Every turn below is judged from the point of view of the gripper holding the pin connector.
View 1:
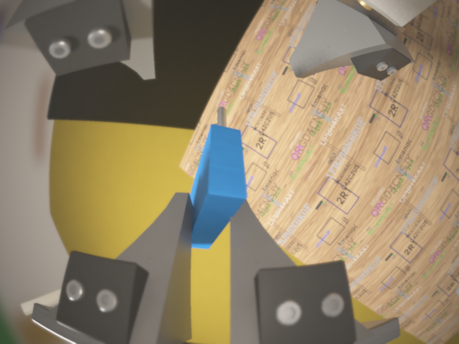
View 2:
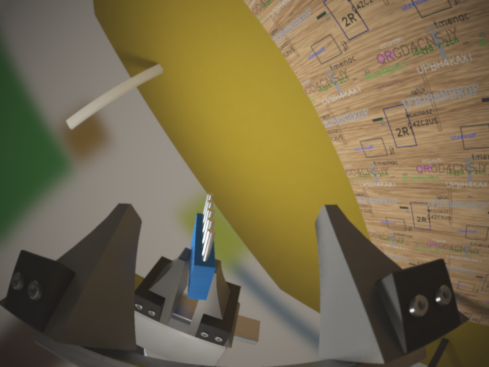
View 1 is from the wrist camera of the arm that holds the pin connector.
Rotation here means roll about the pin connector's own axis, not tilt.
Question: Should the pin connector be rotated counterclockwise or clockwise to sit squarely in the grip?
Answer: counterclockwise

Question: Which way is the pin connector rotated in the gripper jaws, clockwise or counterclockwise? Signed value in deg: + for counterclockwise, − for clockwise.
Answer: -17.3
